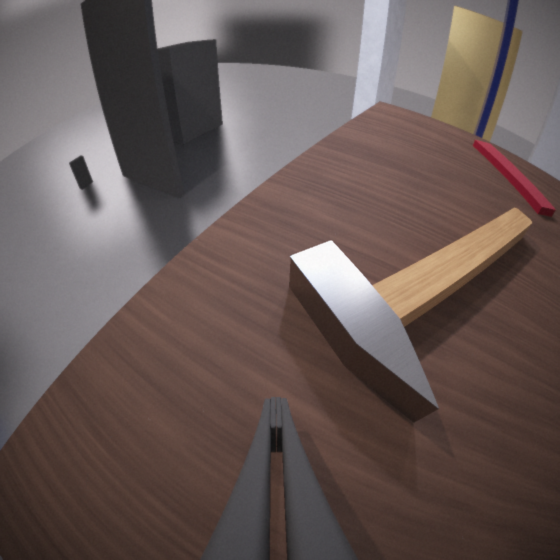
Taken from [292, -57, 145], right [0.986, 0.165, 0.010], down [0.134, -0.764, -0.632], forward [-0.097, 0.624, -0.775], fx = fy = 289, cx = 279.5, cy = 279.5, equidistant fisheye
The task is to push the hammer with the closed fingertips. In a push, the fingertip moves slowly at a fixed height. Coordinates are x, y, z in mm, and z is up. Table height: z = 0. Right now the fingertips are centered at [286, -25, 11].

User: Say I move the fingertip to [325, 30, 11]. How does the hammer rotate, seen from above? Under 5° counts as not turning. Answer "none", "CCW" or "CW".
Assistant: none

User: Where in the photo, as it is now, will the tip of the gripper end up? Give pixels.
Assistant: [361, 321]
